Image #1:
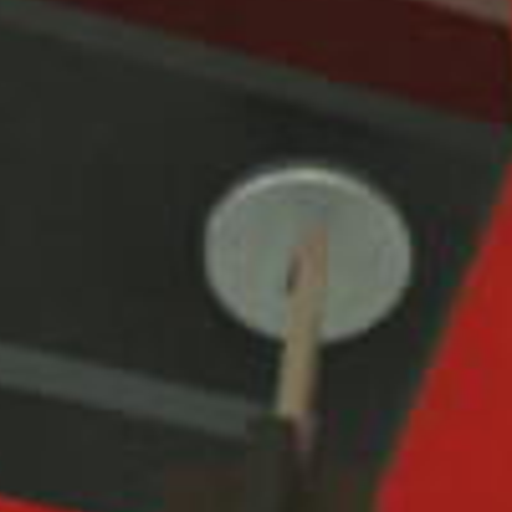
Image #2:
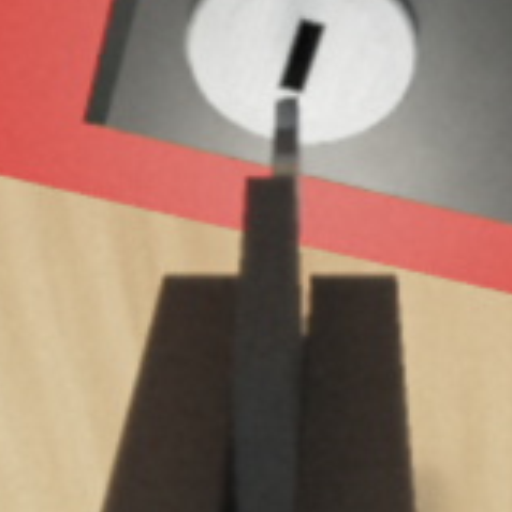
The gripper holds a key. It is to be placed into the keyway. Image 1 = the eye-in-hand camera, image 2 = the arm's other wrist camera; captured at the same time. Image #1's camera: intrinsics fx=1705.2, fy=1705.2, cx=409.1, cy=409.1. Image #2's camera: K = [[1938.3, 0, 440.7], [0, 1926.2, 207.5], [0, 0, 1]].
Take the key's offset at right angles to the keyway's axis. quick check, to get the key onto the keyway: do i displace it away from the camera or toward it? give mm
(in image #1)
away from the camera, 4 mm
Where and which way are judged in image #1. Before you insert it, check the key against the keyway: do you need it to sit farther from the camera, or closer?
Farther
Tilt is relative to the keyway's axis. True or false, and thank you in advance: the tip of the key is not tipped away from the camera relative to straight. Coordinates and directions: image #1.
True
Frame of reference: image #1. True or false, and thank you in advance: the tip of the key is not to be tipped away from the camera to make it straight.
False
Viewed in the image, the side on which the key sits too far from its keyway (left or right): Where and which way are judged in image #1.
Right
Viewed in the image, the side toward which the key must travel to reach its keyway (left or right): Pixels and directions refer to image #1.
Left
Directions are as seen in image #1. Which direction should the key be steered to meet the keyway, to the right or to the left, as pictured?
It should be steered to the left.
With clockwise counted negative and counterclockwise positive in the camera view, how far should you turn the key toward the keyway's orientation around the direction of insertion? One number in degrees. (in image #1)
-17.5°
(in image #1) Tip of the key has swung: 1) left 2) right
2
